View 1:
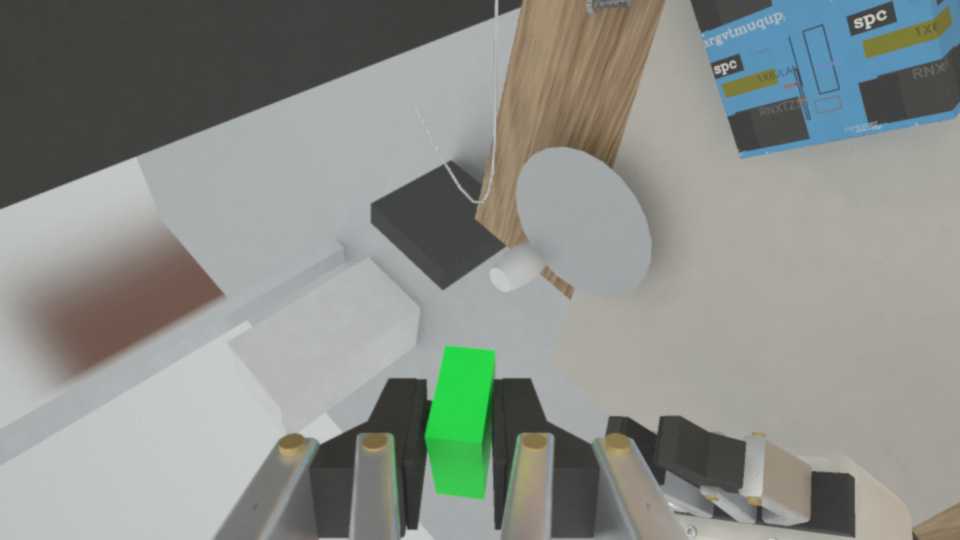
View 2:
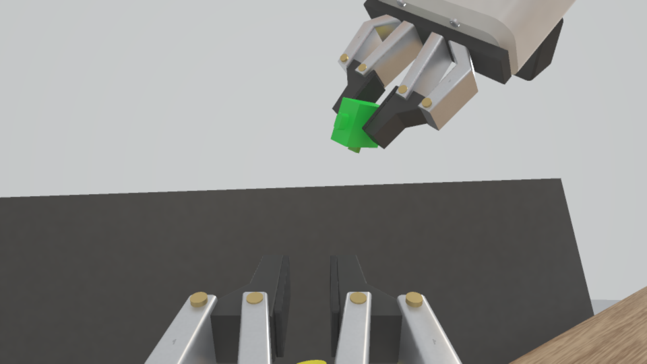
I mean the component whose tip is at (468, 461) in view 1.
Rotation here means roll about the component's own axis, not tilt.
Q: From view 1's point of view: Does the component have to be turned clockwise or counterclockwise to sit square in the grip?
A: Counterclockwise
